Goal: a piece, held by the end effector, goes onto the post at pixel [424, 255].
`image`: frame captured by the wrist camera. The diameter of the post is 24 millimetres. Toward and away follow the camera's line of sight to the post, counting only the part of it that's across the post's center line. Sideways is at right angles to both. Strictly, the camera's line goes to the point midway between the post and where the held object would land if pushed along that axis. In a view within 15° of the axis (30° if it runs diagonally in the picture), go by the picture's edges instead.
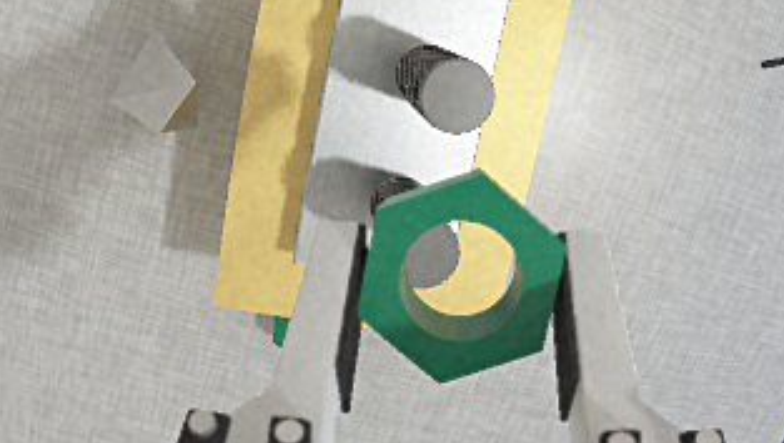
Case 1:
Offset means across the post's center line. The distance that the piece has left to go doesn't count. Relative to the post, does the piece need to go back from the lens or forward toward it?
Back from the lens, 18.9 mm.
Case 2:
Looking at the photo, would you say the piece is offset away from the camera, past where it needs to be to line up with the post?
No
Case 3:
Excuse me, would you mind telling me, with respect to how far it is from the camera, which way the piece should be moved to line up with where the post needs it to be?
Farther from the camera
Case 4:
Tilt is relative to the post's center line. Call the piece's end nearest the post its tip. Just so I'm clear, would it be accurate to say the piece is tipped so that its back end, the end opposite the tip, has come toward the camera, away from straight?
Yes
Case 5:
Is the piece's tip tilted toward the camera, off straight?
No.
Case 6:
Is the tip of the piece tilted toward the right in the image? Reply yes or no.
yes
